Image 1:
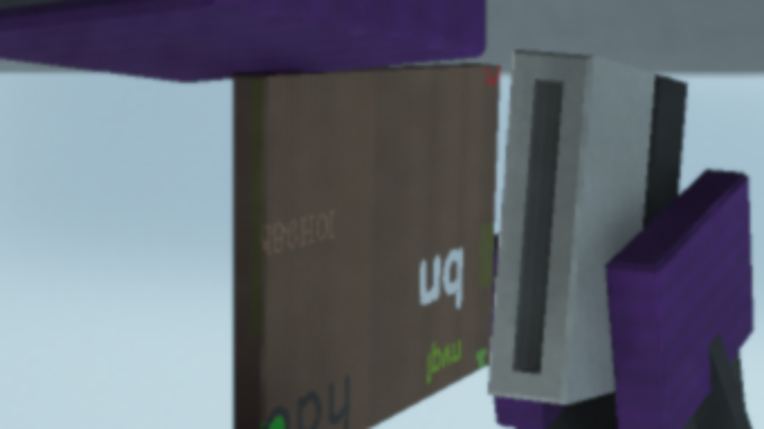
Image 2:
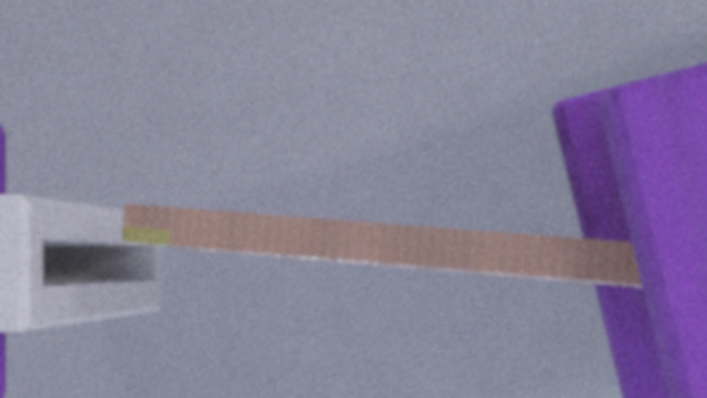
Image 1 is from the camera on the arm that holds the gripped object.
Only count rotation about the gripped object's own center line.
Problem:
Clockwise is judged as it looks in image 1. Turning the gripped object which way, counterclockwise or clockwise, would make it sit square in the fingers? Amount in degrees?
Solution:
7° counterclockwise

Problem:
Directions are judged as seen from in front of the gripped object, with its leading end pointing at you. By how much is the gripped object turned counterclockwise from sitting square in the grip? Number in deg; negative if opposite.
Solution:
7
